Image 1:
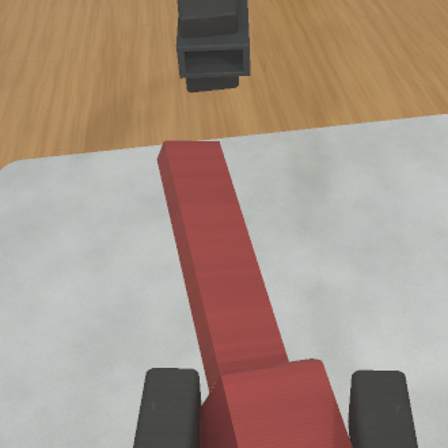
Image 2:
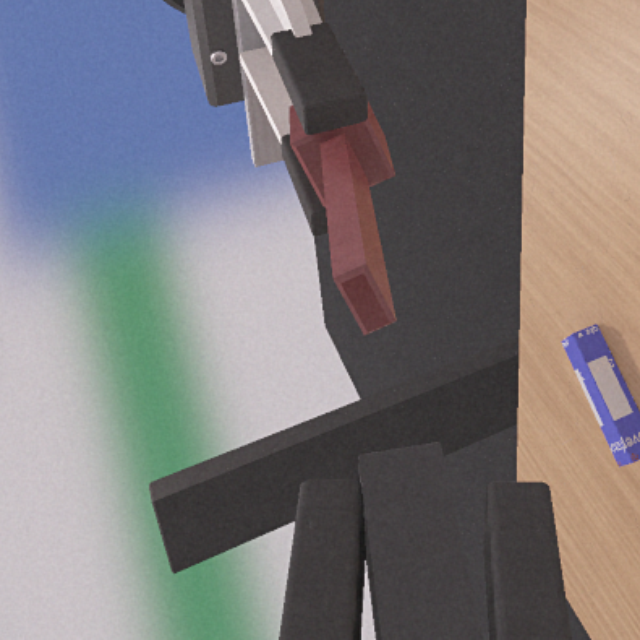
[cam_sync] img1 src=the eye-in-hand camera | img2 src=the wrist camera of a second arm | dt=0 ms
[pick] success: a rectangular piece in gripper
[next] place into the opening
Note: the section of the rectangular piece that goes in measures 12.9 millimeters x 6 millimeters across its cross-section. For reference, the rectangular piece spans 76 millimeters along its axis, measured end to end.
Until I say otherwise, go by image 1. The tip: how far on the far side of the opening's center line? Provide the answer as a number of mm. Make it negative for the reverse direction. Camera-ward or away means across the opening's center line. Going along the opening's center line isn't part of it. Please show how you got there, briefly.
Image 1: tip at (187, 147), opening at (214, 62)
Image 2: tip at (365, 303), opening at (399, 483)
Let g be the gap along the axis, d the offset away from image 1's camera, and s the offset to the right in image 1
s ≈ -5.7 mm
In image 1 it looks 18.8 mm out along the axis: 0.7 g + 0.72 d + 0.02 s = 18.8
In image 2 it looks -0.6 mm across the axis (right is positive): 1.0 d - 0.01 s = -0.6
Solving: g = 27.7 mm, d = -0.7 mm
Final answer: -0.7
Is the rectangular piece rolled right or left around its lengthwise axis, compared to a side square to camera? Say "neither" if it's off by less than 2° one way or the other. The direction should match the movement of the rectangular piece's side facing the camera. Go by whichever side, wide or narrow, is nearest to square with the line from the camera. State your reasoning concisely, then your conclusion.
Across its tip, its midline runs from (163, 146) to (210, 147)
Square to the camera, that would run from (163, 154) to (211, 139)
So it's rolled about 26° right
Final answer: right
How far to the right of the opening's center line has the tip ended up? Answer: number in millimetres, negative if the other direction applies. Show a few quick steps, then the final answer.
Tip at (187, 147), opening at (214, 62)
Gap along the axis ≈ 27.9 mm
Pushed straight in, it lands at (191, 59)
Its miss has a component of 22.5 px left
Scale that way ≈ 3.96 px/mm
Offset = 22.5 / 3.96 = 5.7 mm
Final answer: -5.7
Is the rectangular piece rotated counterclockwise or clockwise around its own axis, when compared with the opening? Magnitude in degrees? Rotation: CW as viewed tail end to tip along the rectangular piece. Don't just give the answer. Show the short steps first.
Across its tip, its midline runs from (163, 146) to (210, 147)
Matched to the opening, that would run from (162, 152) to (211, 141)
So it's rolled about 21° clockwise
Final answer: 21° clockwise
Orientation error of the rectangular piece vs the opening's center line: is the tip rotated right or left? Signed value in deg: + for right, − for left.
-14
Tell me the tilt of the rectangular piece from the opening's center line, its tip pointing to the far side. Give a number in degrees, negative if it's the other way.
0
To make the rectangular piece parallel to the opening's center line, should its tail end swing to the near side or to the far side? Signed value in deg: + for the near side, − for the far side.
0
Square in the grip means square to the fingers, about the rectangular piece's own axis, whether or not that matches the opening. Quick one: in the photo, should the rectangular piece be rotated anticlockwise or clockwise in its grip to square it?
It should be rotated anticlockwise in its grip.
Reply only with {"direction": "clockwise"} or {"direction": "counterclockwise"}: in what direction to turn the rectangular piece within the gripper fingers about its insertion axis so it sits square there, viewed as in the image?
{"direction": "counterclockwise"}
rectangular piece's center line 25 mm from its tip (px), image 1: (214, 245)
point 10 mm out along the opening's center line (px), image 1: (213, 91)
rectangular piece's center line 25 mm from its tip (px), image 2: (353, 225)
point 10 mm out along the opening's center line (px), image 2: (388, 419)
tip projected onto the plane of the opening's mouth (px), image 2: (391, 462)
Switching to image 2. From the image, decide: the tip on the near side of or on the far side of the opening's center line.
near side
